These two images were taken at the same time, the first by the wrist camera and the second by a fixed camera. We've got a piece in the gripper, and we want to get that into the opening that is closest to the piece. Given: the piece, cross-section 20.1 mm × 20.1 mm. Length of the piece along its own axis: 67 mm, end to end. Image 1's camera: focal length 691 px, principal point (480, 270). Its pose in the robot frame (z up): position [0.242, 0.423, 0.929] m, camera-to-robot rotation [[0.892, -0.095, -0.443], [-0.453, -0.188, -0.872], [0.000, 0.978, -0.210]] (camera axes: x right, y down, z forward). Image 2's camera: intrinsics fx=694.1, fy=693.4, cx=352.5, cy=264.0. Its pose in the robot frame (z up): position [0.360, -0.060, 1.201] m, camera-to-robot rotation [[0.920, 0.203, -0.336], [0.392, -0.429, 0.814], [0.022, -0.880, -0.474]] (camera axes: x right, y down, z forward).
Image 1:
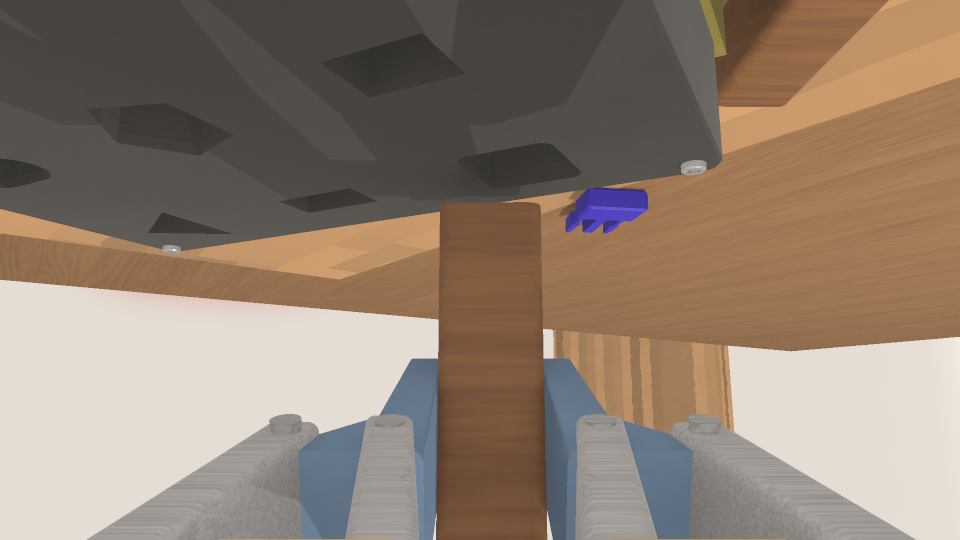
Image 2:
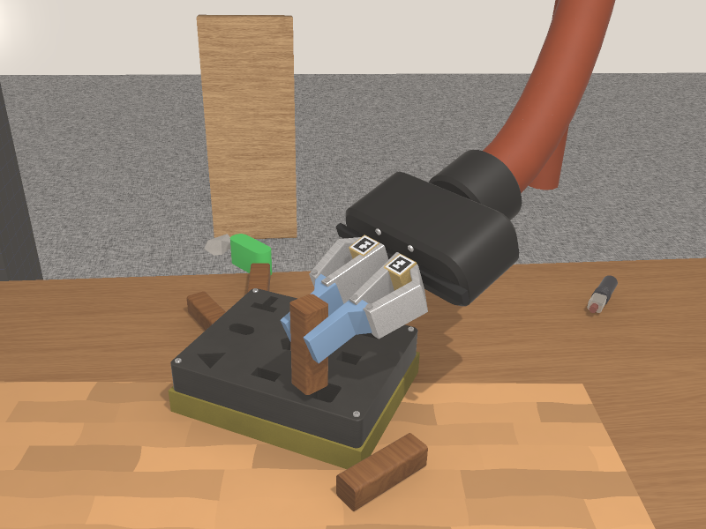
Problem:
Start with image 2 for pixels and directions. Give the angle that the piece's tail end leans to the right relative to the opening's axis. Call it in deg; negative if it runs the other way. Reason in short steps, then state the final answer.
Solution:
Leading end at (309, 383)
50 mm back along its center line: (309, 325)
If it were straight, that would be at (309, 325)
The difference has a component of 0.0 px to the left
At about 1.46 px/mm, that's 0.0 / 1.46 = 0.0 mm
Its tail end leans asin(0.0 / 50) = 0° that way
=> 0
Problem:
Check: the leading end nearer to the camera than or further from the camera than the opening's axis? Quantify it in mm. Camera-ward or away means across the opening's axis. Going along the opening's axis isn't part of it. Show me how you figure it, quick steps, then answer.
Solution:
Image 2: leading end at (309, 383), opening at (324, 391)
Image 1: leading end at (490, 216), opening at (520, 167)
Let g be the gap along the axis, d the offset away from image 2's camera, and s the offset to the right in image 2
s ≈ -10.4 mm
In image 2 it looks 5.6 mm out along the axis: 0.78 g + 0.62 d + 0.01 s = 5.6
In image 1 it looks 10.1 mm out along the axis: 0.94 g - 0.23 d - 0.27 s = 10.1
Solving: g = 7.7 mm, d = -0.4 mm
=> 0.4 mm nearer
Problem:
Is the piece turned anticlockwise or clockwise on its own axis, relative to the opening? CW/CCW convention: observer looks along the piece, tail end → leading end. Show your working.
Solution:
Across its leading end, its midline runs from (298, 389) to (320, 378)
Matched to the opening, that would run from (303, 391) to (315, 375)
So it's rolled about 26° clockwise
=> Clockwise
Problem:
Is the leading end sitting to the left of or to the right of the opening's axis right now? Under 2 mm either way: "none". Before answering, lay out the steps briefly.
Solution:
Leading end at (309, 383), opening at (324, 391)
Gap along the axis ≈ 7.7 mm
Pushed straight in, it lands at (309, 392)
Its miss has a component of 14.3 px to the left
Scale that way ≈ 1.38 px/mm
Offset = 14.3 / 1.38 = 10.4 mm
=> Left
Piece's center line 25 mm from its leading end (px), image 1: (490, 335)
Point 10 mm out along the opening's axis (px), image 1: (520, 215)
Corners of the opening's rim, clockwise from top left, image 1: (450, 159), (548, 140), (584, 175), (496, 189)
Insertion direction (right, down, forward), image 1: [0.00, -0.98, 0.21]
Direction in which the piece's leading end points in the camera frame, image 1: [0.00, -0.98, 0.21]
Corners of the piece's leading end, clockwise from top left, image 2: (290, 382), (312, 371), (329, 384), (307, 396)
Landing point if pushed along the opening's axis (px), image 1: (490, 182)
